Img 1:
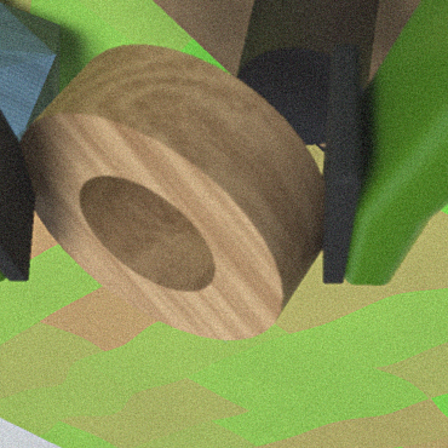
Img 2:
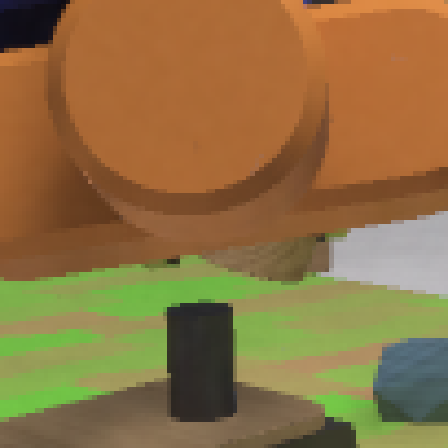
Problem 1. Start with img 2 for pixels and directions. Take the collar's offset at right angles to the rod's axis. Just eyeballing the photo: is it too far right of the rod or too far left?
It's too far right.

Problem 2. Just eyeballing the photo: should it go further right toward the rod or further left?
It should go further left.

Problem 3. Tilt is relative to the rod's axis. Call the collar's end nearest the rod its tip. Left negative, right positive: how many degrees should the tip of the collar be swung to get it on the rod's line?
20°

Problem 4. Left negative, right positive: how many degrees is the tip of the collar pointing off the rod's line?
-20°

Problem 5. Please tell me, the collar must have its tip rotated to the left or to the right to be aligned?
To the right.
